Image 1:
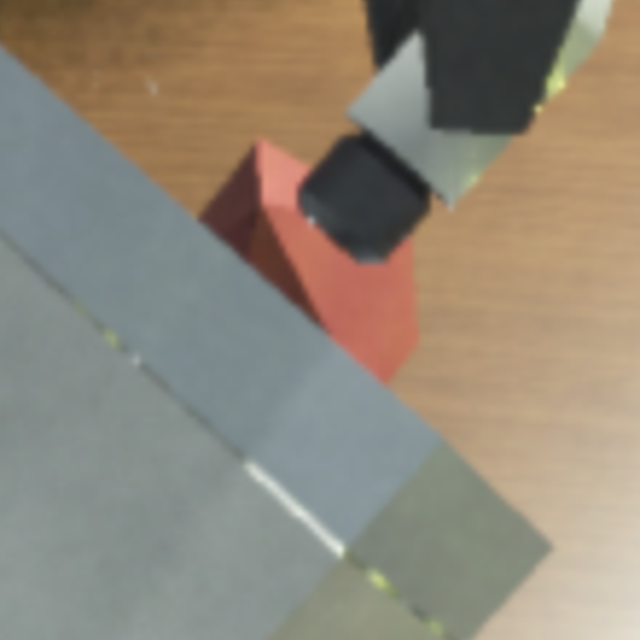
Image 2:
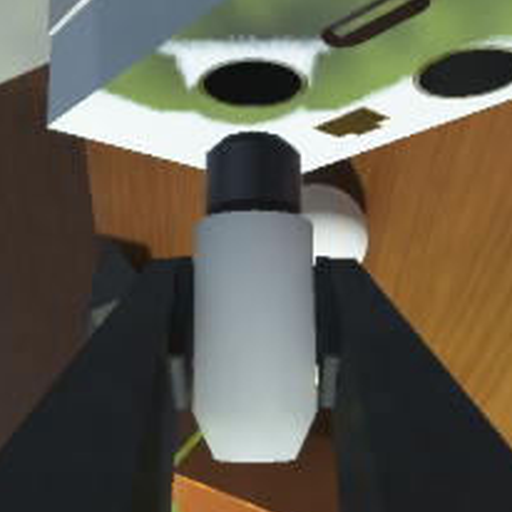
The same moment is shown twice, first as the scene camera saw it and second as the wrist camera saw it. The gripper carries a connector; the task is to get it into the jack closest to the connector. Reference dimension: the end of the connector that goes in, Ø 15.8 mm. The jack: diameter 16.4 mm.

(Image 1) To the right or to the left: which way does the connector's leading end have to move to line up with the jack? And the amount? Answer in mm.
0 mm
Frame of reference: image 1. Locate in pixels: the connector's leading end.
(328, 237)
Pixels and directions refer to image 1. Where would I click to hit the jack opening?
(277, 294)
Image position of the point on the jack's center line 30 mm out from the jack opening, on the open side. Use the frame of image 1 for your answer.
(426, 128)
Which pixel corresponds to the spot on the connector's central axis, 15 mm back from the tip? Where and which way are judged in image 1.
(403, 154)
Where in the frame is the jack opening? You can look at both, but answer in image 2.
(252, 84)
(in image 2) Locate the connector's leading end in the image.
(253, 143)
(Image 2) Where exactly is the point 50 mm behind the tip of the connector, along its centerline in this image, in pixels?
(255, 455)
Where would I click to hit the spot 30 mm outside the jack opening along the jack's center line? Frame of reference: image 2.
(253, 261)
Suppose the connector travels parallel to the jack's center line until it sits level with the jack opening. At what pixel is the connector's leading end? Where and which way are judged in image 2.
(252, 84)
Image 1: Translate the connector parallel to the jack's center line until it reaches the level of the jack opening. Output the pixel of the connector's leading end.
(277, 294)
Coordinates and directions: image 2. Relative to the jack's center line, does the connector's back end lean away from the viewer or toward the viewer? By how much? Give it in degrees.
0°
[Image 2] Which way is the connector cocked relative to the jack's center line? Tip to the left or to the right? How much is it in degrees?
0°
